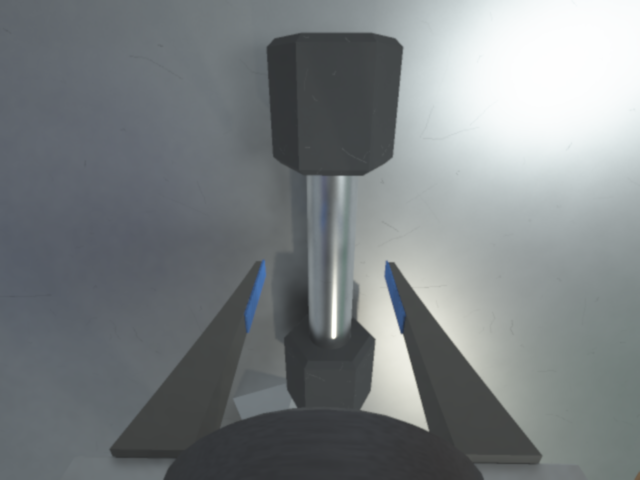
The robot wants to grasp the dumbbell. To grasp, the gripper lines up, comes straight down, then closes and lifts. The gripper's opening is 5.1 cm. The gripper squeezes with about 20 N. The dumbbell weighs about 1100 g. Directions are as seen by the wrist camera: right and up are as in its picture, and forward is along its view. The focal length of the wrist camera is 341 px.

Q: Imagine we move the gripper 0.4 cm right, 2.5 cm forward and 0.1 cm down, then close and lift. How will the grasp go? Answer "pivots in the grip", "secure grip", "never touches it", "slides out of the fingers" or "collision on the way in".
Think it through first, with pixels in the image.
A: Open fingertips: (280, 264) and (382, 265)
Their height above the table: 3.0 cm
Way in: clear.
The fingers overlap it by 0.5 cm from their tips.
They meet a corner or a slope.
That's too steep for friction to hold.
Answer: slides out of the fingers
